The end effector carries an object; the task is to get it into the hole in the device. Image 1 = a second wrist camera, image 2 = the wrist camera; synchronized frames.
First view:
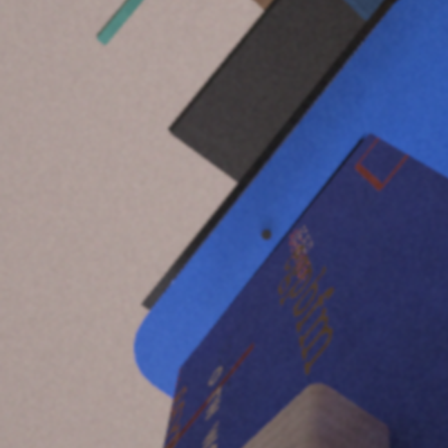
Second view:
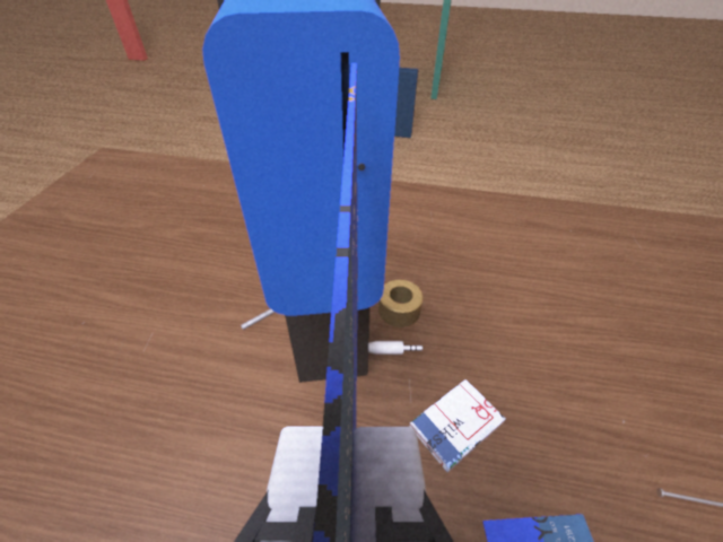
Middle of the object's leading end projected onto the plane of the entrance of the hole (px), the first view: [275, 244]
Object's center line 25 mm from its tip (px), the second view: [353, 244]
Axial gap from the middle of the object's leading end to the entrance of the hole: 9.0 mm
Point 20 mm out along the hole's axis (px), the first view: [284, 264]
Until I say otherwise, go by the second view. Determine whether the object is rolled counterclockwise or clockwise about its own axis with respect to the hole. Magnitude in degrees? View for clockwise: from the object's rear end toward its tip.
0°
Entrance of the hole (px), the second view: [347, 167]
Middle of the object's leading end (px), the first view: [276, 251]
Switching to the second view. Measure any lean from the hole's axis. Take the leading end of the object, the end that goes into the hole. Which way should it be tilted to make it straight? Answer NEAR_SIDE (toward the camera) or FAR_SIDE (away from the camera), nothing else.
NEAR_SIDE
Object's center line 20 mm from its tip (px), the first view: [283, 292]
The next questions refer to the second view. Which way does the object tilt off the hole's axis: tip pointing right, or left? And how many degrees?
6° right
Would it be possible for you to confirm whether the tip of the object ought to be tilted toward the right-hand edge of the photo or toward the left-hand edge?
It ought to be tilted toward the left-hand edge.
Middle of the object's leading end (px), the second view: [355, 184]
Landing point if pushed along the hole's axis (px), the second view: [351, 165]
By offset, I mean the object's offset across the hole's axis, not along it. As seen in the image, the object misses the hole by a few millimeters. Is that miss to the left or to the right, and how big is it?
To the right, 1.2 mm
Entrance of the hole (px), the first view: [281, 246]
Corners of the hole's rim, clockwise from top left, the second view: [340, 54], [349, 54], [352, 244], [346, 245]
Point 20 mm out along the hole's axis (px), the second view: [355, 213]
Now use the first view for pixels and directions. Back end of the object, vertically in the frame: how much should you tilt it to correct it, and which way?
8°, up
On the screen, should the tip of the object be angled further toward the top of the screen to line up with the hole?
No
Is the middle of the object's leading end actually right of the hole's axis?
No
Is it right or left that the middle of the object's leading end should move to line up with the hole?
Right
